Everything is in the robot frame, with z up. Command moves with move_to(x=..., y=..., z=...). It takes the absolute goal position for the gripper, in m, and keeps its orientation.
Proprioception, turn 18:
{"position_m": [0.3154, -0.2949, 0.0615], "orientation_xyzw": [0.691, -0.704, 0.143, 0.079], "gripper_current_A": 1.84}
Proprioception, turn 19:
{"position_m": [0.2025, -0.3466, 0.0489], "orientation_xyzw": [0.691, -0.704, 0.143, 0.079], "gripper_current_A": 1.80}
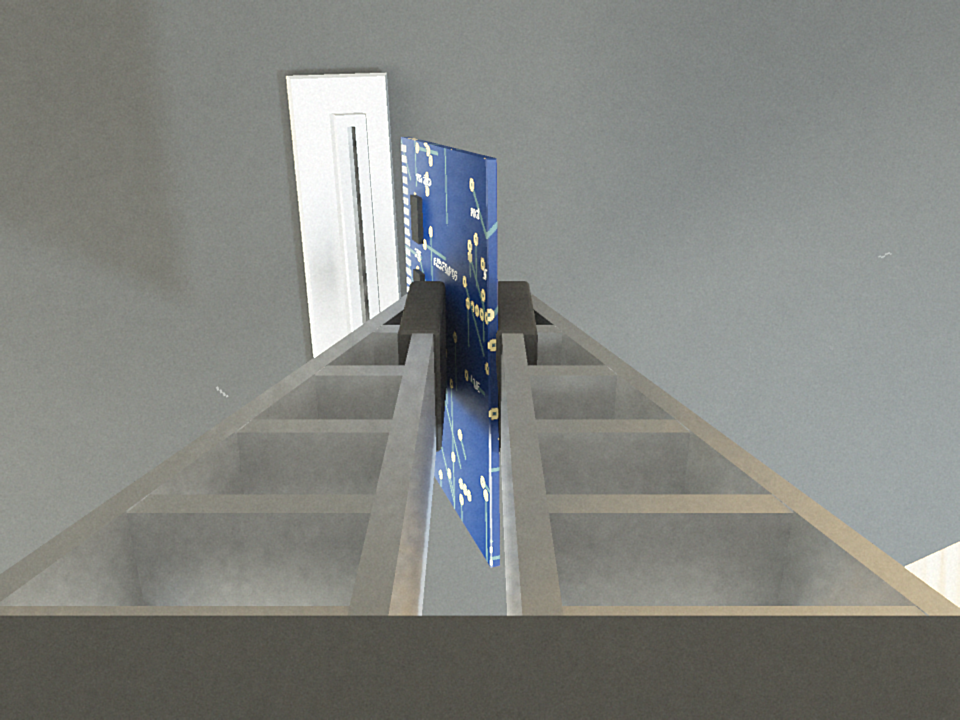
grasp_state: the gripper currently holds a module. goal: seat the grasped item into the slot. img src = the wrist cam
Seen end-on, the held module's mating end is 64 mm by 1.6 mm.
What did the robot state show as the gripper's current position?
[0.2025, -0.3466, 0.0489]
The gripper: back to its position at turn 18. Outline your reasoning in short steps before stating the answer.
Now at [0.2025, -0.3466, 0.0489]
Move by [0.1129, 0.0517, 0.0126]
x: 0.2025 + 0.1129 = 0.3154
y: -0.3466 + 0.0517 = -0.2949
z: 0.0489 + 0.0126 = 0.0615
So: move_to(x=0.3154, y=-0.2949, z=0.0615)
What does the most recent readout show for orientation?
[0.691, -0.704, 0.143, 0.079]
